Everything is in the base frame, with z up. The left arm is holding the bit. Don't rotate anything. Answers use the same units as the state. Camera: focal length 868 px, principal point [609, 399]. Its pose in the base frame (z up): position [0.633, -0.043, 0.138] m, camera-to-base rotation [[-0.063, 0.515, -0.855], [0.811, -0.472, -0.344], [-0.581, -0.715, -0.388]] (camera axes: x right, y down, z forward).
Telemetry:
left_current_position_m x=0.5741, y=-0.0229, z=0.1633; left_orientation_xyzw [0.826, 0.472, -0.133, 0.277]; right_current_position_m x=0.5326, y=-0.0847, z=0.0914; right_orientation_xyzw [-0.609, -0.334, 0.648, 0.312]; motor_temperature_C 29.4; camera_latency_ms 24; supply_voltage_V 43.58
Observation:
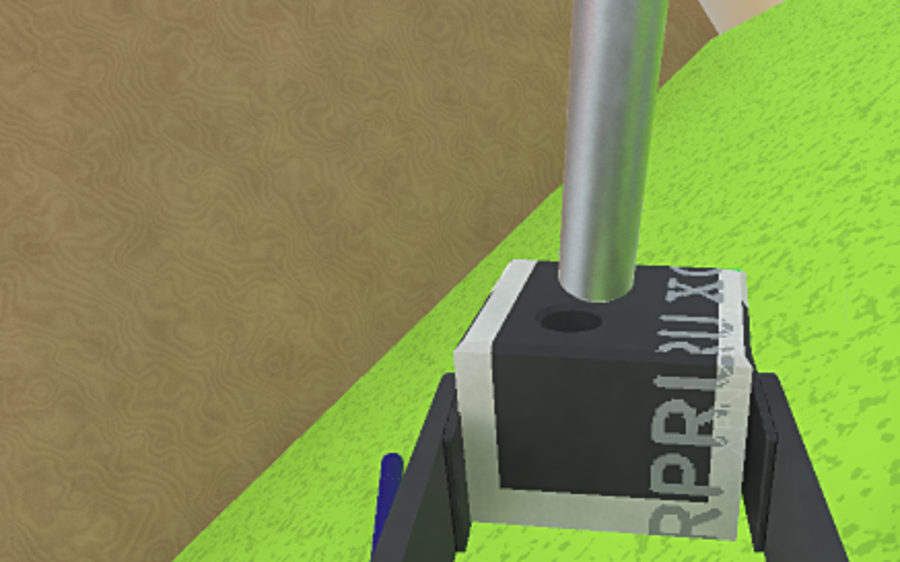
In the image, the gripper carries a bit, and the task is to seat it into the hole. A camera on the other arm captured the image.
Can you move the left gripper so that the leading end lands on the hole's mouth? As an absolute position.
x=0.5559, y=-0.0336, z=0.1559

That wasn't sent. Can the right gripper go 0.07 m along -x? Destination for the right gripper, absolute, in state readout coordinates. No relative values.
x=0.4626, y=-0.0847, z=0.0914
